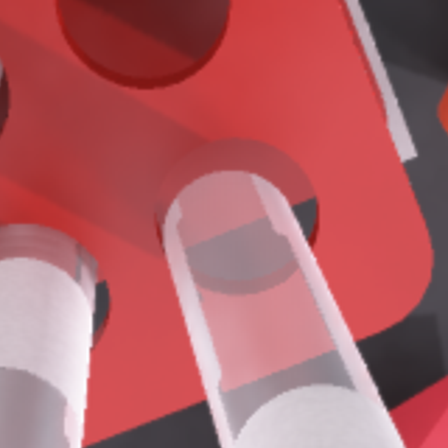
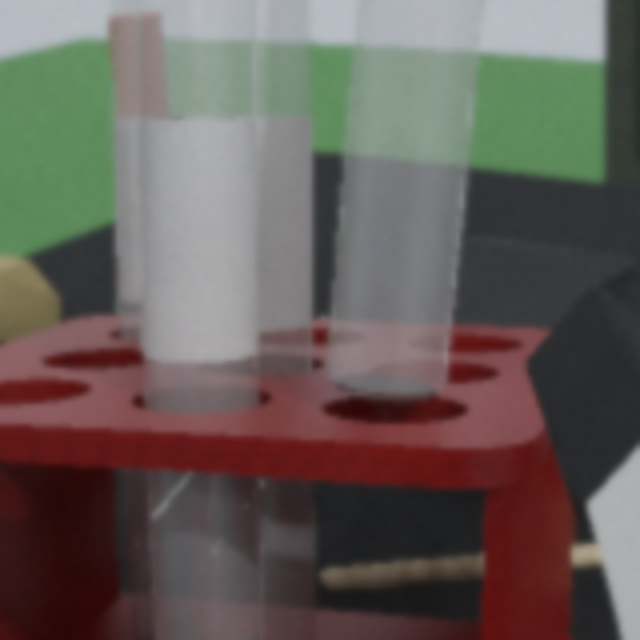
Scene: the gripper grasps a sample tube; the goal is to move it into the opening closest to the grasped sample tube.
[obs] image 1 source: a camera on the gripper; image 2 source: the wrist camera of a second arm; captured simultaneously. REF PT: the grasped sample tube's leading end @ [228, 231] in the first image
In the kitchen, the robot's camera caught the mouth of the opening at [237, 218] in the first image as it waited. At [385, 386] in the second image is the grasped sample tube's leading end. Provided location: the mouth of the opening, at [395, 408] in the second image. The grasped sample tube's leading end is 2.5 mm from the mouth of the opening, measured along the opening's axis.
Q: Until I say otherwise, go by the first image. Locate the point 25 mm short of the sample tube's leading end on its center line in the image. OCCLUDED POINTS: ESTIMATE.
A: [262, 320]
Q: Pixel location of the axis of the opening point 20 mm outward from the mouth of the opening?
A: [243, 287]
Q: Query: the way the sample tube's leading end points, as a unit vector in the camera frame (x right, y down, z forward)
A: [-0.21, -0.47, 0.86]
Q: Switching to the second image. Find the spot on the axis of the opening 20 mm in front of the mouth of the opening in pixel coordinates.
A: [396, 236]
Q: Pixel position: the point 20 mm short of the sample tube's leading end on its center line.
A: [401, 216]
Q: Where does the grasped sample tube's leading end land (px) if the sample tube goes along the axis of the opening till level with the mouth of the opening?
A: [385, 408]
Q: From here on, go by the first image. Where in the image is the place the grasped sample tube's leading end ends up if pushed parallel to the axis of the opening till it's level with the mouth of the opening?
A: [227, 223]
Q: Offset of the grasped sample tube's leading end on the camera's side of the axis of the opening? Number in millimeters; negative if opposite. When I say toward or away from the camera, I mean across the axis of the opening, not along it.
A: -0.5
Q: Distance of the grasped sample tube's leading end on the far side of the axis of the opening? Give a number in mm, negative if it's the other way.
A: +0.5
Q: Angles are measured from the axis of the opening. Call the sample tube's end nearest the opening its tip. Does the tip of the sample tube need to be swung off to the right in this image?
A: Yes.
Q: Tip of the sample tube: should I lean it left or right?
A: Right.
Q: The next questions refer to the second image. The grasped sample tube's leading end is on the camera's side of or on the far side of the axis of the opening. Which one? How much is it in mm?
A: 0.1 mm to the far side
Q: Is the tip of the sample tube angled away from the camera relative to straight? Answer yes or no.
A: yes
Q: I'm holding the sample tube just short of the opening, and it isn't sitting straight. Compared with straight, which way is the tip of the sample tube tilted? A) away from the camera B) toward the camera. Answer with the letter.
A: A
